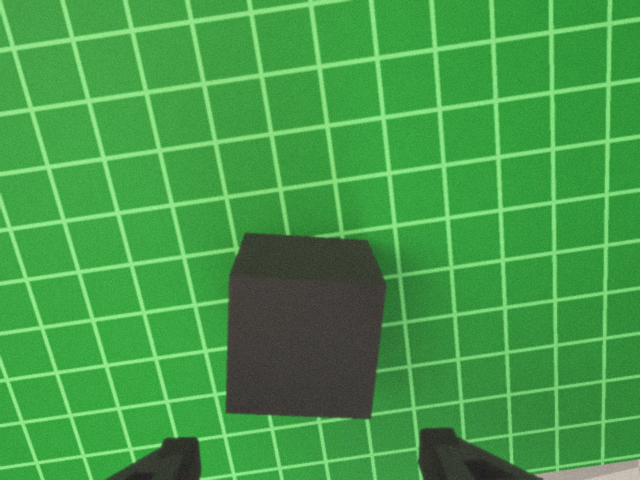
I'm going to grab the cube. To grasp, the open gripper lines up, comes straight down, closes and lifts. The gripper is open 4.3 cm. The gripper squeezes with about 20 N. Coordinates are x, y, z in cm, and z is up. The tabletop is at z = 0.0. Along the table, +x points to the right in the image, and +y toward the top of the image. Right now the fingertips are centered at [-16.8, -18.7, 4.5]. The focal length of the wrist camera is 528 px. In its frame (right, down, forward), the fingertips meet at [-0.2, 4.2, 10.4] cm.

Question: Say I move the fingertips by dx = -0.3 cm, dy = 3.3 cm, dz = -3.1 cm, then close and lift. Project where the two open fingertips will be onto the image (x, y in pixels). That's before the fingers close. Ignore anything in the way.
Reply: [201, 247] and [384, 242]

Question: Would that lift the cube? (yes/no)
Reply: yes

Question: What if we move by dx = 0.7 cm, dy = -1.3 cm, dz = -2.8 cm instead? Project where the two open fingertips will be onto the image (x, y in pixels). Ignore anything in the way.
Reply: [252, 421] and [420, 415]

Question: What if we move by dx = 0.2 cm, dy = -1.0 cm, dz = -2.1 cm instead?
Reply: [227, 429] and [406, 423]

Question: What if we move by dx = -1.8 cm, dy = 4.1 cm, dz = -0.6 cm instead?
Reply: [94, 247] and [328, 241]
